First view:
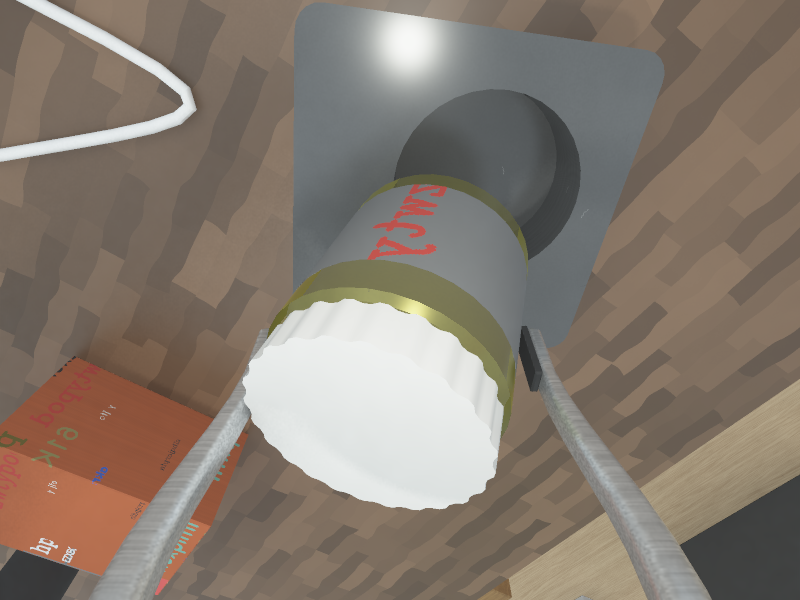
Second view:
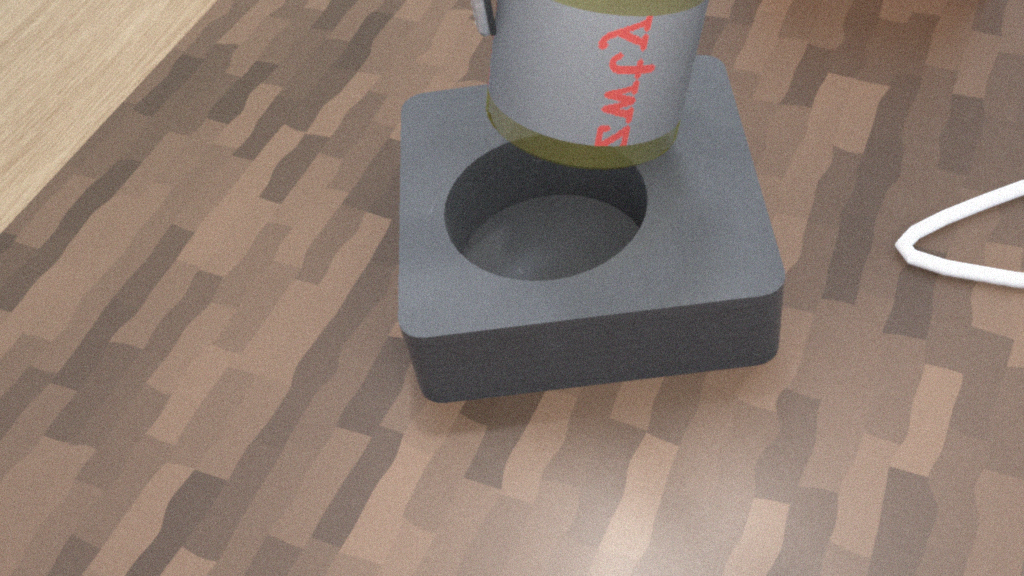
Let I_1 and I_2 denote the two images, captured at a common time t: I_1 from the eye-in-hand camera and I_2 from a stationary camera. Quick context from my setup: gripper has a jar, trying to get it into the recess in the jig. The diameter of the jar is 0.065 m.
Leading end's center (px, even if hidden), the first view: (436, 257)
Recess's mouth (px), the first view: (485, 191)
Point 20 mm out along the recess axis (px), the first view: (494, 208)
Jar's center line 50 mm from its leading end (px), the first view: (397, 351)
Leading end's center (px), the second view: (581, 120)
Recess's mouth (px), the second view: (544, 203)
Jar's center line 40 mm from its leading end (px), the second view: (599, 9)
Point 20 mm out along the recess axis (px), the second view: (538, 159)
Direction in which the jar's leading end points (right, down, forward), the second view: [-0.11, 0.78, 0.62]
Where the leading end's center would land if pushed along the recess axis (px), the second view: (584, 151)
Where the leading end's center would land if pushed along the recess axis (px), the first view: (434, 242)

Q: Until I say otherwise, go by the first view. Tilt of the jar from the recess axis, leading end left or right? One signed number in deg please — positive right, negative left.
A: 17.1

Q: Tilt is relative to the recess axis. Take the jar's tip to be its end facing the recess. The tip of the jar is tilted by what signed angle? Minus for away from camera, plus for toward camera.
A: +3.1°

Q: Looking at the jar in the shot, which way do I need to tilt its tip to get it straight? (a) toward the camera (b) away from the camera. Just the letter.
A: b

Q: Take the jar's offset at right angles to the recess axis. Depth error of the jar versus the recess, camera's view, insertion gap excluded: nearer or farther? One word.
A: farther

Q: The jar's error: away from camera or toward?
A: Away from the camera.
